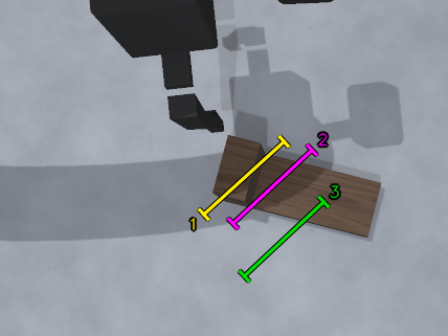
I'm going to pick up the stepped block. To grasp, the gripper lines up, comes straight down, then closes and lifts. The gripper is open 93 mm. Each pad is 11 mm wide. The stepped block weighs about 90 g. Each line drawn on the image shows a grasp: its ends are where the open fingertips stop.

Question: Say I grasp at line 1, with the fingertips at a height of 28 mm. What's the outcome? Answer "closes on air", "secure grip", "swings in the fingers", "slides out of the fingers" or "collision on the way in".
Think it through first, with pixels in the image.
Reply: Open fingertips: [203, 214] and [284, 141]
Way in: clear.
The fingers overlap it by 25 mm from their tips.
Width at the pads: 53 mm
Once gripped, the pads press on it about 10° from head-on.
Weight: about 90 g
Center of mass: [281, 185], 33 mm horizontally from the middle of where it's gripped
The pads can hold that.
Answer: secure grip
